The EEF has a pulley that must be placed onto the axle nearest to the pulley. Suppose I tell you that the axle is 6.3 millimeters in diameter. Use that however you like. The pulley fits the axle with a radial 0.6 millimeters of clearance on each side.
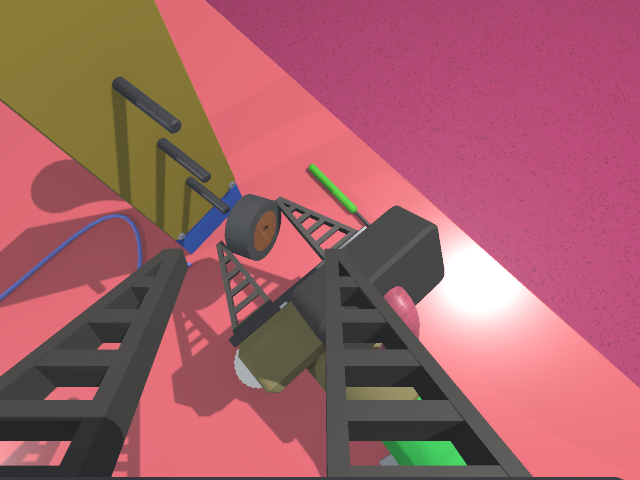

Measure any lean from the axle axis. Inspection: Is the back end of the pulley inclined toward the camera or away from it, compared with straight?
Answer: The back end is inclined 11° toward the camera.
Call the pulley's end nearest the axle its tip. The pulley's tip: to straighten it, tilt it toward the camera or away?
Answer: Toward, by 11°.
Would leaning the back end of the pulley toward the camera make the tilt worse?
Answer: Yes
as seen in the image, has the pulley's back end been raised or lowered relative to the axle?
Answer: it's been raised.
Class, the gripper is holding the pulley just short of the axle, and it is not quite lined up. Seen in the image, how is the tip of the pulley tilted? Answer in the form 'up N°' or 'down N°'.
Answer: down 18°
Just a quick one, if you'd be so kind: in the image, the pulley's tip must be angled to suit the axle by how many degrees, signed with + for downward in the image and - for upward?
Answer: -18°
